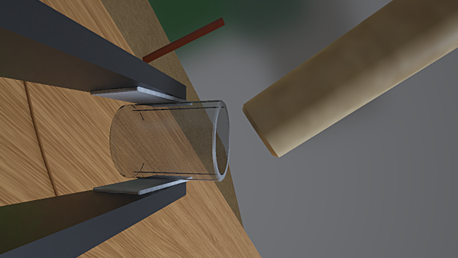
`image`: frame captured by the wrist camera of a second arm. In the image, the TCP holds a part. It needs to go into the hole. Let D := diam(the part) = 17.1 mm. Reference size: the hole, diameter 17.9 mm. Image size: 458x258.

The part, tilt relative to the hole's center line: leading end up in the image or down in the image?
Down
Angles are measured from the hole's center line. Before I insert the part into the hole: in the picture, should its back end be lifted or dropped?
Dropped
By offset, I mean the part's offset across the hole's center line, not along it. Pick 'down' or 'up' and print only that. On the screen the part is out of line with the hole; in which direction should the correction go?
down
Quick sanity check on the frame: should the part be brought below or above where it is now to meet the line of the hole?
Below
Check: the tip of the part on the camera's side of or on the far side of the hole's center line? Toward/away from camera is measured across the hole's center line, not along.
Far side
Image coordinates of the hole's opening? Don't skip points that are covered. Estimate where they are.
(222, 141)
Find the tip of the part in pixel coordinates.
(257, 133)
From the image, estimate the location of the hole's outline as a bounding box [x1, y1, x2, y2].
[215, 106, 229, 175]
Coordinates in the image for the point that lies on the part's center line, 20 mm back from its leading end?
(327, 87)
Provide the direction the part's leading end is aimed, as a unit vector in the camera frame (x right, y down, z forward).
[-0.79, 0.53, 0.31]
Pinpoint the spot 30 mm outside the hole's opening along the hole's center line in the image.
(351, 140)
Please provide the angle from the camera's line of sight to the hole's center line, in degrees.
79
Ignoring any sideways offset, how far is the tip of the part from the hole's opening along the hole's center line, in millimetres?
8.3 mm
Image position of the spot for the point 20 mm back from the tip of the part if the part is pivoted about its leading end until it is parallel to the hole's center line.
(340, 131)
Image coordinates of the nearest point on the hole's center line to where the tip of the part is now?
(255, 141)
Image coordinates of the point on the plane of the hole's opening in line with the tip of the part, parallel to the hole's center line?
(227, 133)
